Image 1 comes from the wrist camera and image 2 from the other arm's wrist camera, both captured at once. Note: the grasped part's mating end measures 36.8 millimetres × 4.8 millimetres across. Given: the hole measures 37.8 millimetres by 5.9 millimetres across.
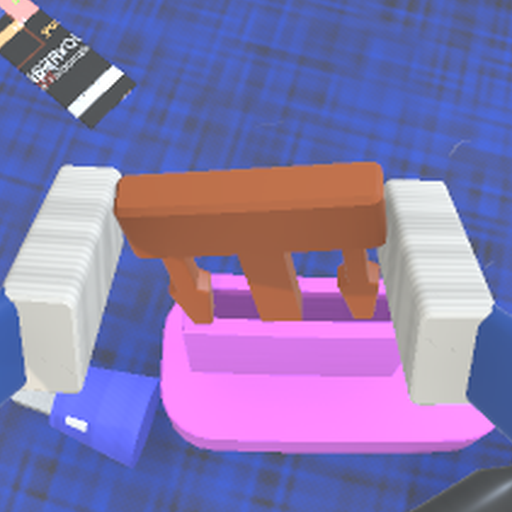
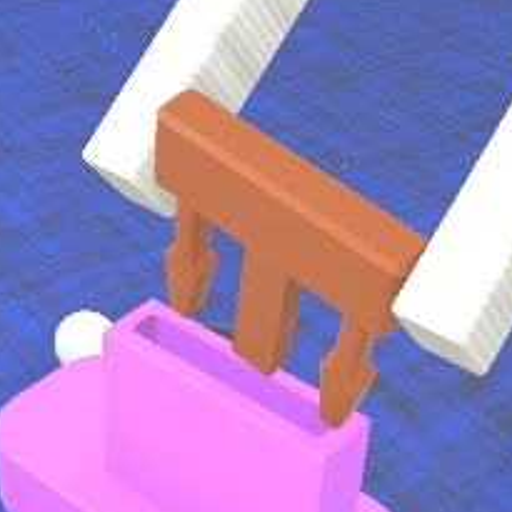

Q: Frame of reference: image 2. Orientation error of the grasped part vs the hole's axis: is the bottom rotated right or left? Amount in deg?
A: 3° left
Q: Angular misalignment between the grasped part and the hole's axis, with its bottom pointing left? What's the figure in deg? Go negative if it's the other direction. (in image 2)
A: 3
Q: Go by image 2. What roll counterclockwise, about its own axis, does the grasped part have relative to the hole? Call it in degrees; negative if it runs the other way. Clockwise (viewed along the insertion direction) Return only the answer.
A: 0
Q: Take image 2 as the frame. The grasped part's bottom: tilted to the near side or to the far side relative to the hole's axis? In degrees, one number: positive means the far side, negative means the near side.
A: 15
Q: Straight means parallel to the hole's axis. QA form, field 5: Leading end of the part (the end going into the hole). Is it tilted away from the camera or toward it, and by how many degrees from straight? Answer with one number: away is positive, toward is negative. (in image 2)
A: 15°
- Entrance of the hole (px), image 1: (301, 306)
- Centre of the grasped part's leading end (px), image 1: (282, 311)
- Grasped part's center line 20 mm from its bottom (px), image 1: (265, 255)
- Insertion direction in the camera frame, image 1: [-0.11, 0.52, 0.85]
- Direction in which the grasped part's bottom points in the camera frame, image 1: [0.09, 0.65, 0.75]
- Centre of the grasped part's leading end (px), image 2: (259, 357)
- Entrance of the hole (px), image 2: (231, 371)
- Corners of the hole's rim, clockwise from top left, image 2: (128, 328), (153, 312), (342, 418), (319, 439)
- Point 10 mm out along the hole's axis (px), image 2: (234, 320)
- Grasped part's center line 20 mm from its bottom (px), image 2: (273, 273)
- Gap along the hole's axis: 3.6 mm
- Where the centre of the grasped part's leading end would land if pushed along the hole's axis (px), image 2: (258, 375)
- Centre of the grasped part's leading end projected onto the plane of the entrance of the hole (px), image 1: (281, 316)
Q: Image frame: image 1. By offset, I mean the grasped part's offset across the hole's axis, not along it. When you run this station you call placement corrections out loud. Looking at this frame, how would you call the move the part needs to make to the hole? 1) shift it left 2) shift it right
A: 2
